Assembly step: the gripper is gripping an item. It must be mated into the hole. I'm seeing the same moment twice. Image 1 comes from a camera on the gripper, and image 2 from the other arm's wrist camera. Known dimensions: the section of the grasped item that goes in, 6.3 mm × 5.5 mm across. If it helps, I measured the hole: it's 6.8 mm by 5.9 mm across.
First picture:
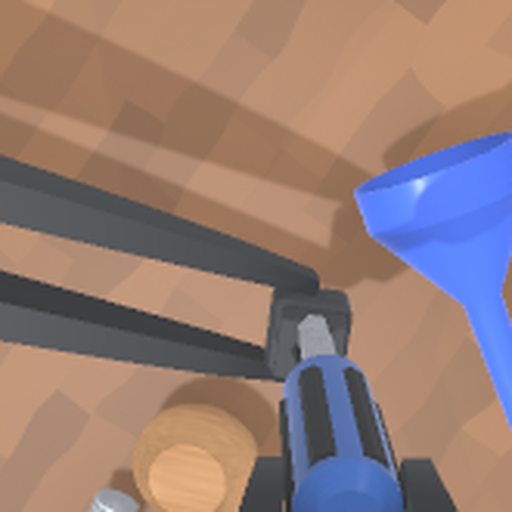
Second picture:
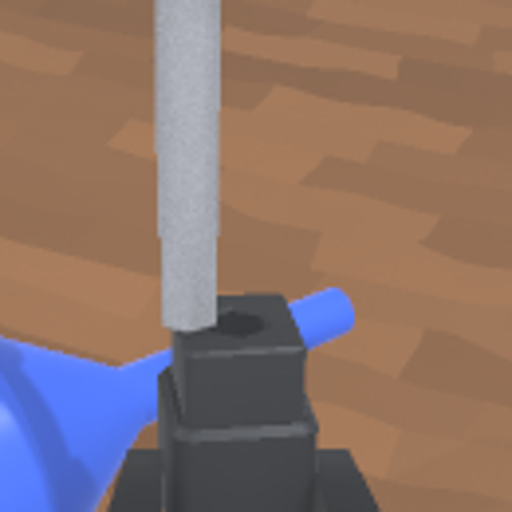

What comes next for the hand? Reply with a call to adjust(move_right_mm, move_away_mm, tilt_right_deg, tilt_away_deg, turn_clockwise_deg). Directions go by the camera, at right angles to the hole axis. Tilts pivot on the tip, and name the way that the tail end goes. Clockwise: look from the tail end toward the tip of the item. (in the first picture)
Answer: adjust(-1.2, 5.0, -1, 0, -3)
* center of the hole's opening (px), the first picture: (309, 352)
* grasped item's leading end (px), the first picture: (313, 328)
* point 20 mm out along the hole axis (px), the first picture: (312, 384)
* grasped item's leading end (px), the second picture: (188, 322)
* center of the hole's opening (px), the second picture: (236, 321)
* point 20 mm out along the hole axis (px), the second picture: (239, 142)
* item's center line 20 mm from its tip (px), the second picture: (187, 141)
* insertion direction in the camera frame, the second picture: [0.00, 0.91, 0.42]
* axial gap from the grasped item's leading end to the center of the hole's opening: 0.2 mm
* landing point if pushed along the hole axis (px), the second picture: (188, 323)
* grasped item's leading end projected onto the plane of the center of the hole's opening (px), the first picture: (313, 328)

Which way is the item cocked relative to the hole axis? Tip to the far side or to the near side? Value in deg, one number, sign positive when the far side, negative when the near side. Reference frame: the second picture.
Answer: -1
